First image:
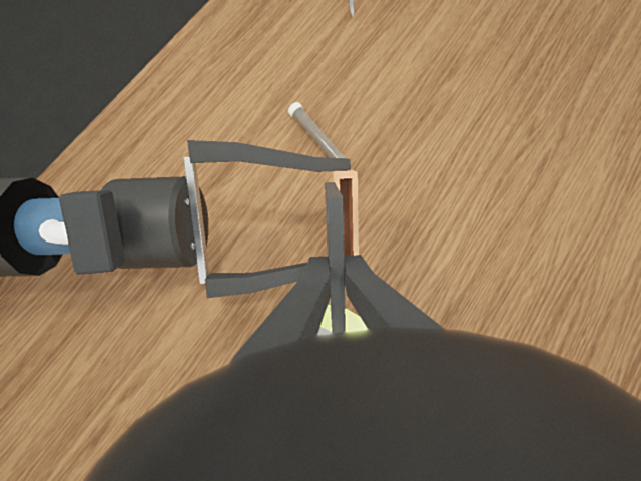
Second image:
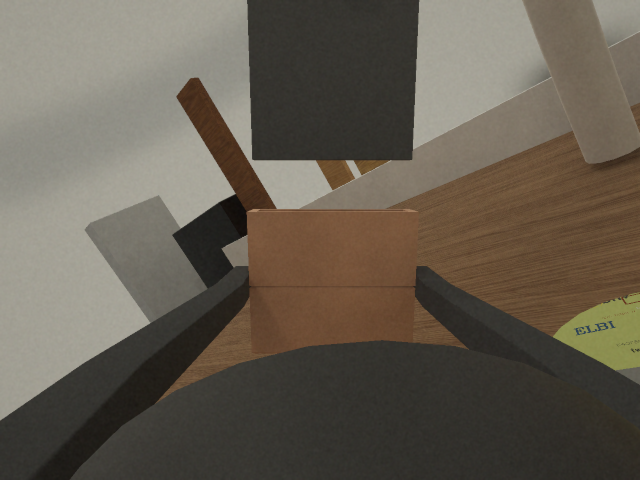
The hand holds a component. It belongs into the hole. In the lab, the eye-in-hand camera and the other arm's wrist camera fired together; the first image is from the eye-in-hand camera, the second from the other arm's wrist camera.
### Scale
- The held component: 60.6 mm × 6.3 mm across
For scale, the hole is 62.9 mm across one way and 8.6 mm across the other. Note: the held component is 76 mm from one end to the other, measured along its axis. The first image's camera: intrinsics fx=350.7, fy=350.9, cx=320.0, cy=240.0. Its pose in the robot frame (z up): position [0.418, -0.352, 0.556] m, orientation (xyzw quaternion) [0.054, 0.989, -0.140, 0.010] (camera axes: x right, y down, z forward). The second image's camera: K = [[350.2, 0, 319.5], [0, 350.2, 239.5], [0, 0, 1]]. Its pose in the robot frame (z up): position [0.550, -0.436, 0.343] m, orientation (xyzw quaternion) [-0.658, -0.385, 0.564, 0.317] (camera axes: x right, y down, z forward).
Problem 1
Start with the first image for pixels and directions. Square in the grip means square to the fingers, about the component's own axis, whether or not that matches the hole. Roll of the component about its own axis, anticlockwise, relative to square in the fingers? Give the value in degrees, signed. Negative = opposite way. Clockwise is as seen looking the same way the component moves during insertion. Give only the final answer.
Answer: 0
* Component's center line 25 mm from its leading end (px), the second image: (332, 92)
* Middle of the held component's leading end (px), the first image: (331, 230)
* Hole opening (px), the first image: (346, 224)

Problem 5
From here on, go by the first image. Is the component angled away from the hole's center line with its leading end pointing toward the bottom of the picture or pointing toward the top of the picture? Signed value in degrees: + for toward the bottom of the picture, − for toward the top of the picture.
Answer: 0
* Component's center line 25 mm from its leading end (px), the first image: (332, 240)
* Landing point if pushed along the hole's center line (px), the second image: (331, 212)
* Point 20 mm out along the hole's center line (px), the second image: (332, 162)
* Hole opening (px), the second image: (332, 210)
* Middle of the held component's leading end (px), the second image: (332, 160)
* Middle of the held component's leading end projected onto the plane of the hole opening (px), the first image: (330, 224)
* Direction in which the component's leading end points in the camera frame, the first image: [0.00, -0.24, 0.97]
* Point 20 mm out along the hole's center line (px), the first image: (348, 230)
